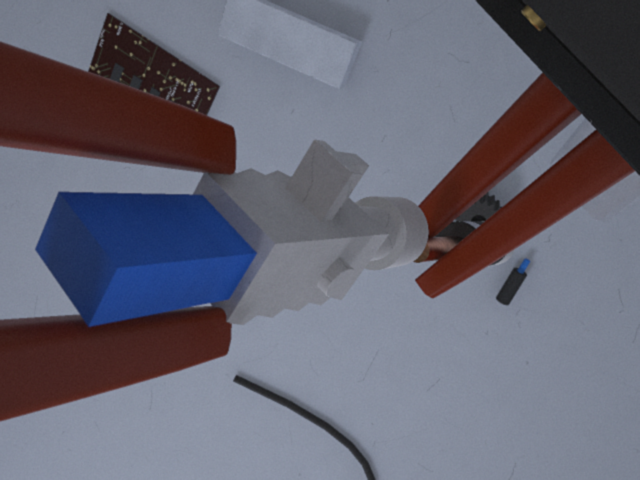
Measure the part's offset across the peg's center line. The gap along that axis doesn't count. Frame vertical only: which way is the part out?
Toward the top
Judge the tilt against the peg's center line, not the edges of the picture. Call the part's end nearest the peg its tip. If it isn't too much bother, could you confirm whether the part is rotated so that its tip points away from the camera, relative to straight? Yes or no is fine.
No
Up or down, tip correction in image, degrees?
Down 2°
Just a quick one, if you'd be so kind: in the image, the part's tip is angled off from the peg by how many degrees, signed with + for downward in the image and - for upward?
-2°
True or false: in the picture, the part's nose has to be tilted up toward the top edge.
False
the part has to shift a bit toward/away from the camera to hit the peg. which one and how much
away, 1 mm
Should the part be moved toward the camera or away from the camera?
away from the camera
